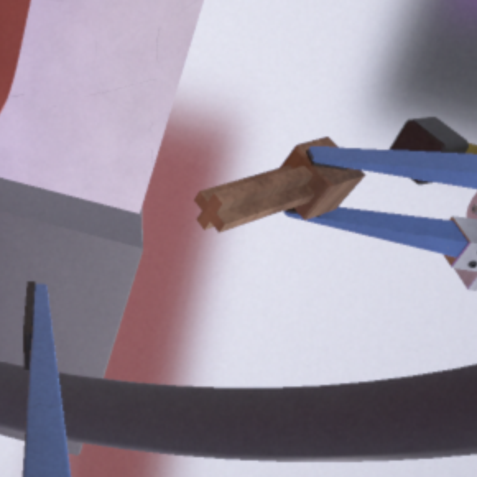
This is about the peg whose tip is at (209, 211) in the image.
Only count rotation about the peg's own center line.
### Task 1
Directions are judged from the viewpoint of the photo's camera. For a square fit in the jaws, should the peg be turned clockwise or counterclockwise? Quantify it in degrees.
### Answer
Counterclockwise, 8.9°

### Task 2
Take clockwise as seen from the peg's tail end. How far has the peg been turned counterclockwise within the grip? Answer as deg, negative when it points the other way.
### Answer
+8.9

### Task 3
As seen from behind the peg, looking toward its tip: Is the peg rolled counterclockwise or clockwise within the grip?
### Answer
Counterclockwise
